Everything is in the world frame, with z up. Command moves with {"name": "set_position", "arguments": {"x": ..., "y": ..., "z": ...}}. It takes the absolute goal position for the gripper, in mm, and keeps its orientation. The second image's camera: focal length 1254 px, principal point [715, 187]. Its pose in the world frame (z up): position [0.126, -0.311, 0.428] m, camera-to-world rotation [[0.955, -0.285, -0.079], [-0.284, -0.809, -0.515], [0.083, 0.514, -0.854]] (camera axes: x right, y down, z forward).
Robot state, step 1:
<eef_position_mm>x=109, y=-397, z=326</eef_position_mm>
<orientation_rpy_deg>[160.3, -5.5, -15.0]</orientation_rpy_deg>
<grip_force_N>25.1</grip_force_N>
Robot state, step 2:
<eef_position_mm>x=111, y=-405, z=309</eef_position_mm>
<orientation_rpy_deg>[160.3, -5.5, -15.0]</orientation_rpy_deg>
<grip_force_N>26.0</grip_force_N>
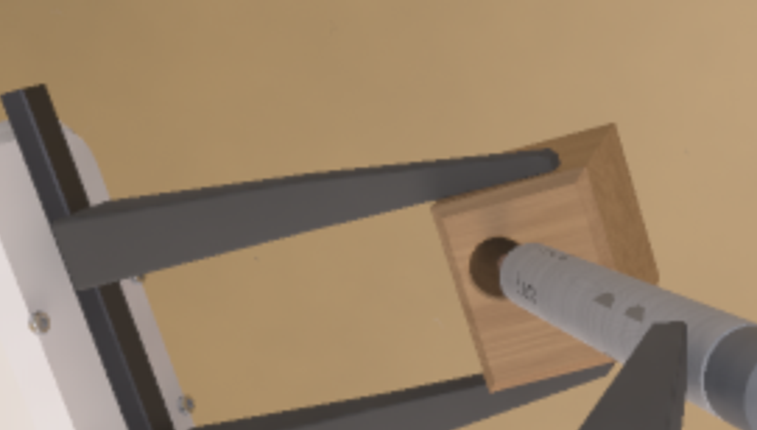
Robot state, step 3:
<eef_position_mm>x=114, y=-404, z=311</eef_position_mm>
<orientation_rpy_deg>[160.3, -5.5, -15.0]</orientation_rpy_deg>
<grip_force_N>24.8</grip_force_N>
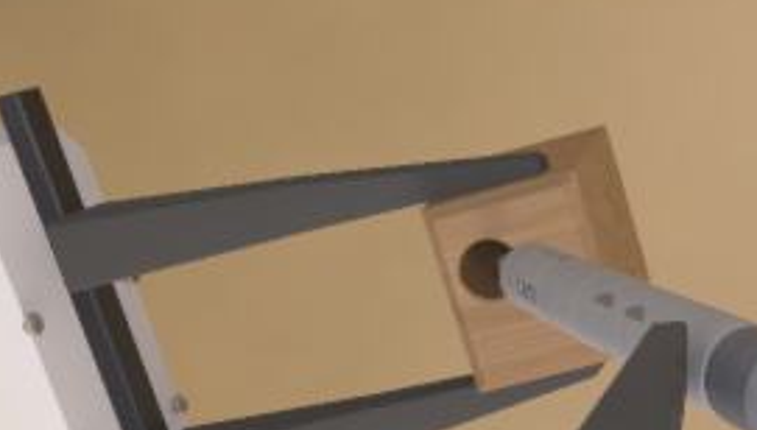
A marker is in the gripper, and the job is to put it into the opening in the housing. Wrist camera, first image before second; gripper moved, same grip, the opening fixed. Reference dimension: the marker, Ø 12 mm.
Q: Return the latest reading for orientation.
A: [160.3, -5.5, -15.0]

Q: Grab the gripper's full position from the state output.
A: x=114, y=-404, z=311

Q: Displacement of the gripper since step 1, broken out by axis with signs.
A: x=5, y=-7, z=-15
